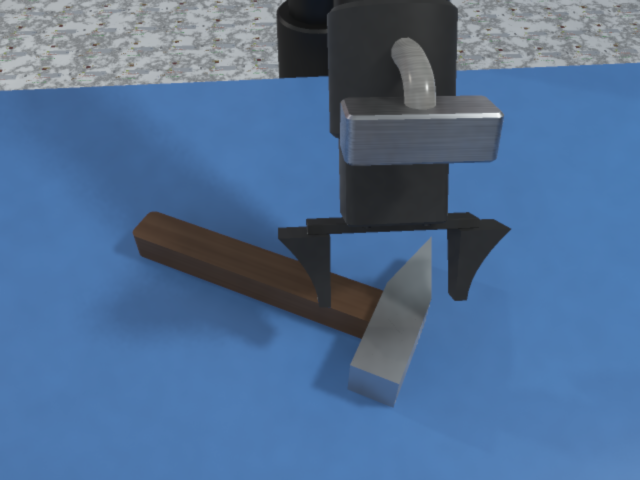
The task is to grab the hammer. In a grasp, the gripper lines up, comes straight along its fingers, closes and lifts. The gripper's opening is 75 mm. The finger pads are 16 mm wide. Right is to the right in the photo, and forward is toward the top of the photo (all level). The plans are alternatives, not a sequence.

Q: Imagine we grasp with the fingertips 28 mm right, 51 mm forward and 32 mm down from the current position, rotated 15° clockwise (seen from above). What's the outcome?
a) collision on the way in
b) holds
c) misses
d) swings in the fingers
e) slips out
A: d

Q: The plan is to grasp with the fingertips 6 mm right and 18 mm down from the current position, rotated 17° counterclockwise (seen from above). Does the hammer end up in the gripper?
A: No.

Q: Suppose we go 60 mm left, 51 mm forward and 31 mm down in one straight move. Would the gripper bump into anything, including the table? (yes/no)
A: yes

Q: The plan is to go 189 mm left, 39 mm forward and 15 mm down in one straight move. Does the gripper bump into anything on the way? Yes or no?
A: No
